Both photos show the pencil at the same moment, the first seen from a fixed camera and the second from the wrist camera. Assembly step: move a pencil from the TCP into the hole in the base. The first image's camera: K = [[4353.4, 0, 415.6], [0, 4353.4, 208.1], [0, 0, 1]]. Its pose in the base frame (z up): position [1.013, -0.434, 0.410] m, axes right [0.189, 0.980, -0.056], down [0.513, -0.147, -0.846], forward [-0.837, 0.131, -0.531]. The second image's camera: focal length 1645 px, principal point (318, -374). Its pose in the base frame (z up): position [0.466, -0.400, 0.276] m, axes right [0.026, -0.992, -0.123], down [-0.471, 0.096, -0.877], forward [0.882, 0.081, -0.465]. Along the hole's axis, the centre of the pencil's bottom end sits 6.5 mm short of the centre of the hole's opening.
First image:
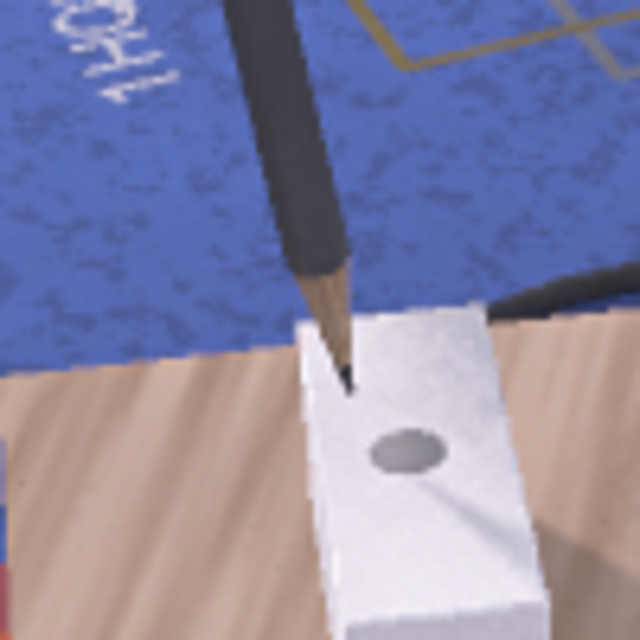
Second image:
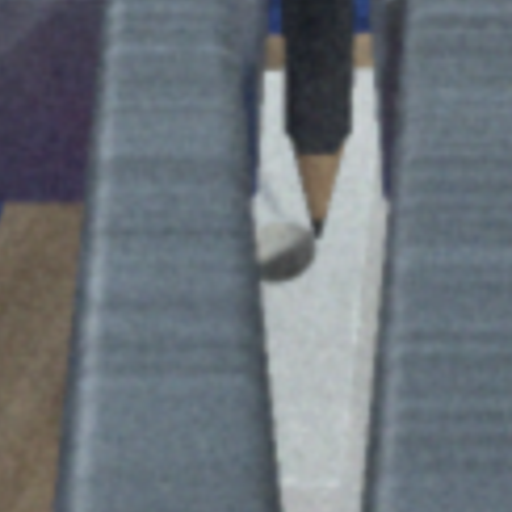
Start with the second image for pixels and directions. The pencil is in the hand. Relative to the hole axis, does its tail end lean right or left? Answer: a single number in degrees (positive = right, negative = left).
6
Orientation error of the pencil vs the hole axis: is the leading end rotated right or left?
left
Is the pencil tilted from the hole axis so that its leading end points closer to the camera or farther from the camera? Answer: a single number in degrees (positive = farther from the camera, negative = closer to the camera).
5
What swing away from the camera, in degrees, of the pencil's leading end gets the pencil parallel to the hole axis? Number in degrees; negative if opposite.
-5
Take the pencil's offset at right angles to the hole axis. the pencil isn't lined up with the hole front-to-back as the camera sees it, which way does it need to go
back, away from the camera
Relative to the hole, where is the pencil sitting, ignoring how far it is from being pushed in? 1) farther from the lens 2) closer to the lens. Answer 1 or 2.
2
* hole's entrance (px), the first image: (408, 452)
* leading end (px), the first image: (350, 394)
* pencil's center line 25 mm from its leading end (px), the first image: (306, 209)
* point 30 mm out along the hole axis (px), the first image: (392, 234)
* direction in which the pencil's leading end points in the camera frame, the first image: [0.19, 0.86, 0.48]
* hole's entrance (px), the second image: (278, 251)
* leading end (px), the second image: (317, 236)
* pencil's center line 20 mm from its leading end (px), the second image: (318, 118)
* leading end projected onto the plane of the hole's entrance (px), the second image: (324, 275)
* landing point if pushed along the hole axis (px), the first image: (354, 440)
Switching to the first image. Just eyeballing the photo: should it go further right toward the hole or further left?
It should go further right.
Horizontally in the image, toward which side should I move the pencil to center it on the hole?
The right.
